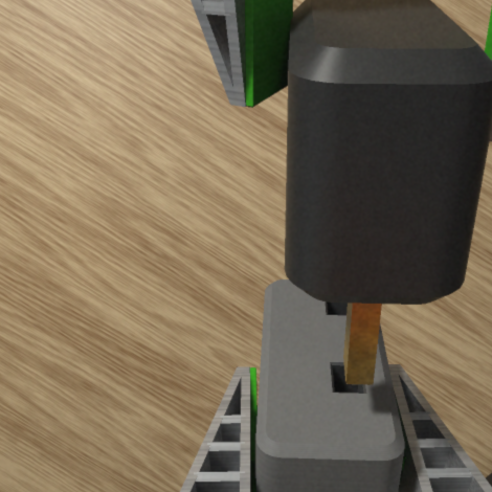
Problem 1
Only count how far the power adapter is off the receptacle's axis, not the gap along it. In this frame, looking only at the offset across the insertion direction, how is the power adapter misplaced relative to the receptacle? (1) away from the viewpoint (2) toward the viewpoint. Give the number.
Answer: 2

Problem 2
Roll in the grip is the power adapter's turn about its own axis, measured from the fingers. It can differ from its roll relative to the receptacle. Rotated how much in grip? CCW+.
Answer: +23.0°

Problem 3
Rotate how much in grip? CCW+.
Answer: -23.0°

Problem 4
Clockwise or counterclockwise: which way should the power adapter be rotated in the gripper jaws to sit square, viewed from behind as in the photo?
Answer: Clockwise

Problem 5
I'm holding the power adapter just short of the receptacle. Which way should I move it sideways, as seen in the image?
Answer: Left.

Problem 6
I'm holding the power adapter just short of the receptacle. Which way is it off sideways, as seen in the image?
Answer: Right.
